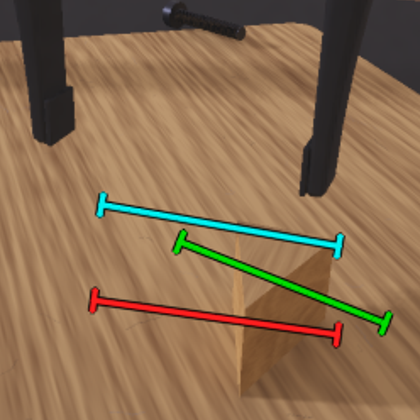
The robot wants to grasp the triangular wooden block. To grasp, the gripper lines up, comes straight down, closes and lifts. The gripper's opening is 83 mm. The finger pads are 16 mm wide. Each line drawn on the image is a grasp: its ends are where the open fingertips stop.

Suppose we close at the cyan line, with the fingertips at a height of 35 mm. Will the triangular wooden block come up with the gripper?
No
